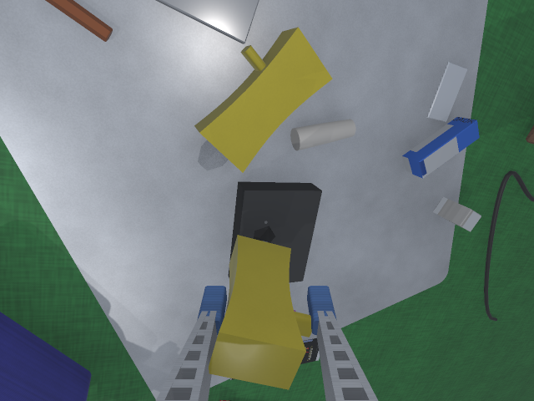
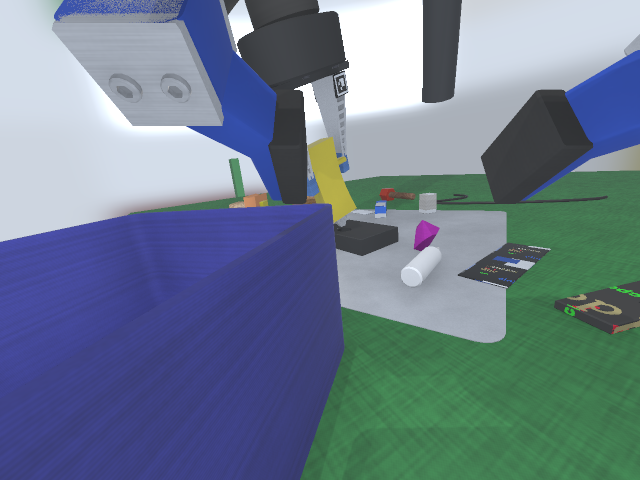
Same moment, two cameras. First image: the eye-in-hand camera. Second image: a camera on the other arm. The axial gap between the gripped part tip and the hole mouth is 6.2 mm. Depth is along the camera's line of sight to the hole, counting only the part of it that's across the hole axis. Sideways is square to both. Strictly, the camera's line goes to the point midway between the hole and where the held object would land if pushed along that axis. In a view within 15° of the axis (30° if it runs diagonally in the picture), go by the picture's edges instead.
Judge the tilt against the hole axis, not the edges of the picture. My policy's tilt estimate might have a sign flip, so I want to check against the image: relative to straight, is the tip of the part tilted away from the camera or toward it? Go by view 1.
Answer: The tip is tilted away from the camera.

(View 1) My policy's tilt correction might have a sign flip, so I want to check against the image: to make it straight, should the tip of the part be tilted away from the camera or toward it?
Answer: The tip should be tilted toward the camera.

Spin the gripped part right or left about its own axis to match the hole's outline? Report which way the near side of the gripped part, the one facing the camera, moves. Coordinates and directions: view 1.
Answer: left

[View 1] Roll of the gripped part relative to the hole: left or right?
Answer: right

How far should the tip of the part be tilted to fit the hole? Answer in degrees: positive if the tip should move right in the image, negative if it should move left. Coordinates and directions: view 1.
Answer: -16°

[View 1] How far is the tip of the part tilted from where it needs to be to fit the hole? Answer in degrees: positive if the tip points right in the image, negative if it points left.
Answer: +16°

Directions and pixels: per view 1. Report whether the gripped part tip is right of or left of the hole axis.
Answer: left

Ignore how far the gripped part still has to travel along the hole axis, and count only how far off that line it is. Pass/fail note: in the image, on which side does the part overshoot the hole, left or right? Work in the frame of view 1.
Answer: Left

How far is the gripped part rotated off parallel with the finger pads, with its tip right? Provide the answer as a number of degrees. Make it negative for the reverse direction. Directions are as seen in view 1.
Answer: 0
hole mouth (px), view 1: (263, 237)
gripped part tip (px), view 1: (260, 245)
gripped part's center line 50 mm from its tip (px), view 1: (258, 298)
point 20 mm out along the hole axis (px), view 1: (274, 253)
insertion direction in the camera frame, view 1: [-0.34, -0.38, 0.86]
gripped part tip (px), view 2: (342, 225)
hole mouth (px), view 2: (344, 229)
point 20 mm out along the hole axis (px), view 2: (343, 211)
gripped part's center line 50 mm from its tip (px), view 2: (325, 180)
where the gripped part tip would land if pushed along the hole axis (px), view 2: (343, 230)
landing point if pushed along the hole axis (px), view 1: (257, 240)
